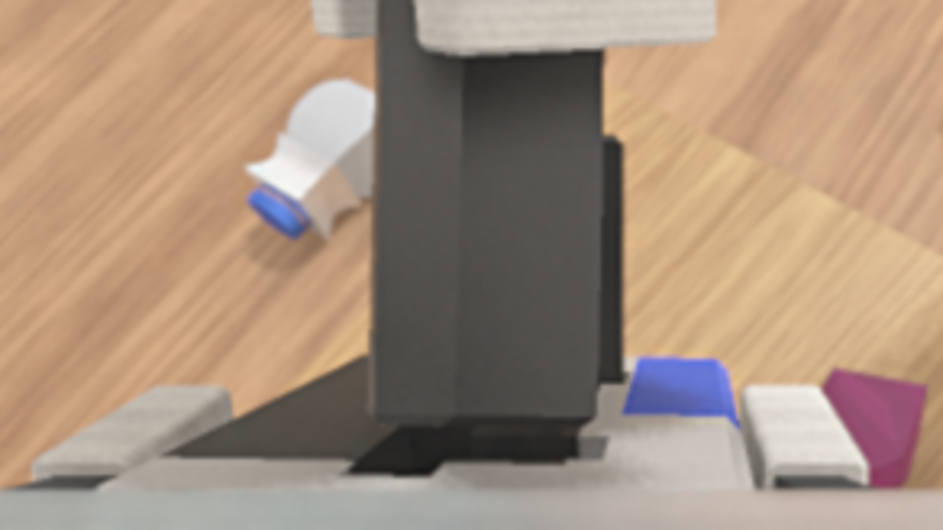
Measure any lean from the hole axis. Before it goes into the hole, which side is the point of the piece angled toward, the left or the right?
It's angled toward the left.

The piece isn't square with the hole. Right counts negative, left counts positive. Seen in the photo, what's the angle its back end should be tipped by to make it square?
3°

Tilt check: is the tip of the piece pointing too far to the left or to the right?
left

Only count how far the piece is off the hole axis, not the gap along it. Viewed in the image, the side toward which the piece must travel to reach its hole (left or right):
Right

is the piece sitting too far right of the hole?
no

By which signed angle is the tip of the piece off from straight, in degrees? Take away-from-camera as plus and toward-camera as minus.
-12°

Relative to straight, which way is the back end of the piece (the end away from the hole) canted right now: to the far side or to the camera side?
Far side
